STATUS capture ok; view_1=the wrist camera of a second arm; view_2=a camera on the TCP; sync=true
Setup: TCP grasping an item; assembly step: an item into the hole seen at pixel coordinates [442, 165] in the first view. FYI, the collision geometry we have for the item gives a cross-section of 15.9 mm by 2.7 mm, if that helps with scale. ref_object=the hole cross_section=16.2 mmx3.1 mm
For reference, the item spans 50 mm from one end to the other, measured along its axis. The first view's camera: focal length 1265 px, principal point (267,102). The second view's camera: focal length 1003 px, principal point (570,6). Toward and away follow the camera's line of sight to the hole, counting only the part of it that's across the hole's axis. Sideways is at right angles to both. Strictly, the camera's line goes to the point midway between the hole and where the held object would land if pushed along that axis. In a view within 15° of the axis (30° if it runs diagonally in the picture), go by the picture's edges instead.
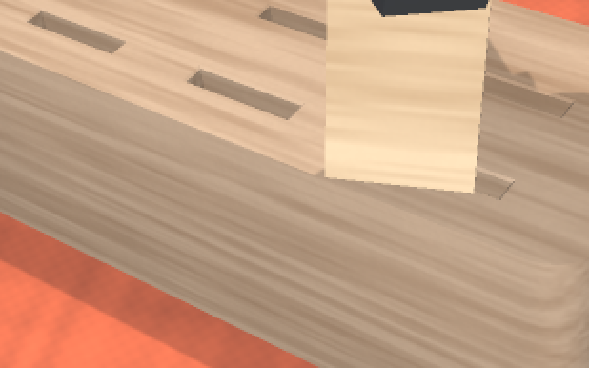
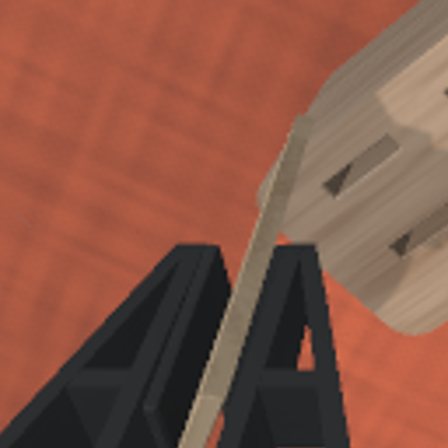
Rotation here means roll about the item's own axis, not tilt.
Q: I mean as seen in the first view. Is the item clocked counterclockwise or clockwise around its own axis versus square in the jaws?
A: clockwise
